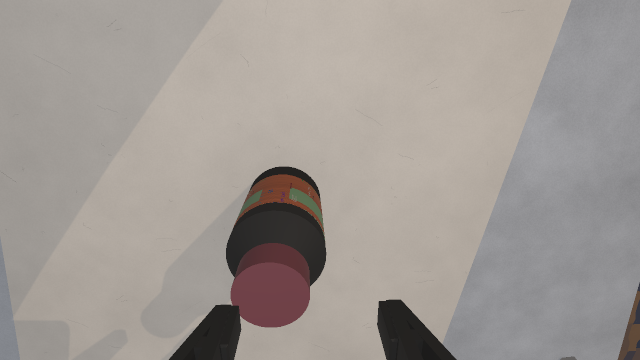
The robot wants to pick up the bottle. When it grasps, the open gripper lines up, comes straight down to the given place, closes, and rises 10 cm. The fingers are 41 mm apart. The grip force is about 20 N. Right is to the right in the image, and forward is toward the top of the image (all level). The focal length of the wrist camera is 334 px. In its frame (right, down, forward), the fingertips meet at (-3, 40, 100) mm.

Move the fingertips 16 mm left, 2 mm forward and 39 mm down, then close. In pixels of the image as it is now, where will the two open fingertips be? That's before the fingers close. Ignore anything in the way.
(218, 242) and (320, 240)

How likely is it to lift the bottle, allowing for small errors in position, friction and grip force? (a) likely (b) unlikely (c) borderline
c

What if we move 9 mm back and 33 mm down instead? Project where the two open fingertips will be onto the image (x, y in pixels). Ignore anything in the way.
(257, 275) and (359, 272)

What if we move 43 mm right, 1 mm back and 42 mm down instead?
(361, 244) and (457, 241)
